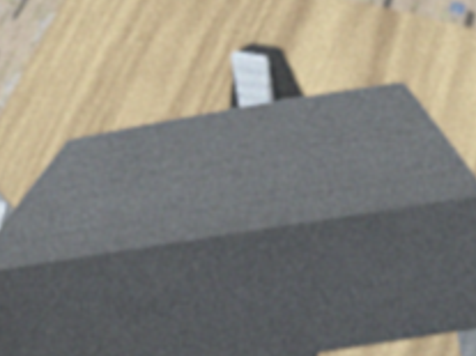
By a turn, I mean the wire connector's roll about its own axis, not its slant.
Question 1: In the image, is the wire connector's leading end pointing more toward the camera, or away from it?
away

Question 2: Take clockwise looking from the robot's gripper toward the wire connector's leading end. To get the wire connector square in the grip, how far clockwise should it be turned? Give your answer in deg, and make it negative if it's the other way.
12

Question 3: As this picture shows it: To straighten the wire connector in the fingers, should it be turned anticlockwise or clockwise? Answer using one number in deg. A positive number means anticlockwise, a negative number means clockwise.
-12
